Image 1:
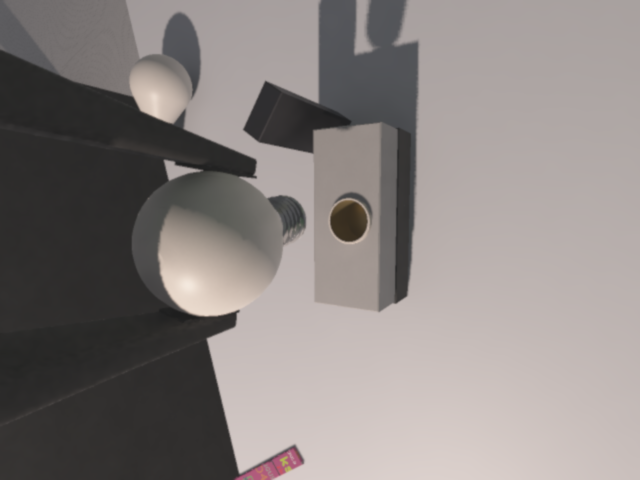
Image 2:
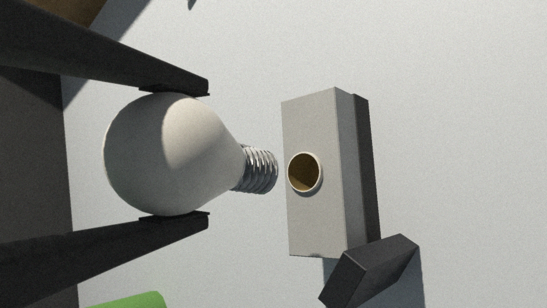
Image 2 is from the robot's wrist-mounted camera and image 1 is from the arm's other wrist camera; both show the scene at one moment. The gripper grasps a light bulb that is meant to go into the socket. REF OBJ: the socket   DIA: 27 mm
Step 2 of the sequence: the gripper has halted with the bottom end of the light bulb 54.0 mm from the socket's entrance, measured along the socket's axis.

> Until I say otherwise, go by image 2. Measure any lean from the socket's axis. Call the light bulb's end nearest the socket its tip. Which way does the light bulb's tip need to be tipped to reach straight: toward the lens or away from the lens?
Away from the lens, by 7°.
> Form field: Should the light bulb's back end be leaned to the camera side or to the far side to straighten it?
The back end should be leaned 7° to the camera side.
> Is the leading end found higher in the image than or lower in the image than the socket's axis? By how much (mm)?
1.9 mm lower
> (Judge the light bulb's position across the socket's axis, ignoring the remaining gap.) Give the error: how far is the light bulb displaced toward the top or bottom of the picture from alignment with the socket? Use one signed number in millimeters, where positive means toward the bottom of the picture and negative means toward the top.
+1.9 mm
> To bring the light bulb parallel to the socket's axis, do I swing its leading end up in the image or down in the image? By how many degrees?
6° up
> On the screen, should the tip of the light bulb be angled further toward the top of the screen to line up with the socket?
Yes
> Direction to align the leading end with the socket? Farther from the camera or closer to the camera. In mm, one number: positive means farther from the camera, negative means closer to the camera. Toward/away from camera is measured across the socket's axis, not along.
10.0
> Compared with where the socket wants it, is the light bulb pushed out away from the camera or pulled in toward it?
Pulled in
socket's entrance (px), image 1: (348, 221)
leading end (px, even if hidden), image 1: (286, 219)
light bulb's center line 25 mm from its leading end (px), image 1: (259, 227)
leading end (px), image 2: (264, 172)
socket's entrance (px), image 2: (302, 171)
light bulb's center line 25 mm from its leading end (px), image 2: (229, 165)
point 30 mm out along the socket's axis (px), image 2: (276, 170)
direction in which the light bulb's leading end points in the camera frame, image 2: [0.71, 0.18, 0.68]
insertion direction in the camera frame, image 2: [0.63, 0.08, 0.77]
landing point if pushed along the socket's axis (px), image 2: (314, 175)
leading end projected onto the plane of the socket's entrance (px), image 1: (335, 215)
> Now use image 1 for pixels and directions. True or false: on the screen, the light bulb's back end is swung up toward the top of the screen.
False
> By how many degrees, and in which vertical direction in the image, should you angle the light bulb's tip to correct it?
7° down
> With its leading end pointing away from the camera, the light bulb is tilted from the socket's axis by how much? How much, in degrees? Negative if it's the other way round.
5
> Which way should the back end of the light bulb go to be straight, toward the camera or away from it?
Away from the camera, by 5°.
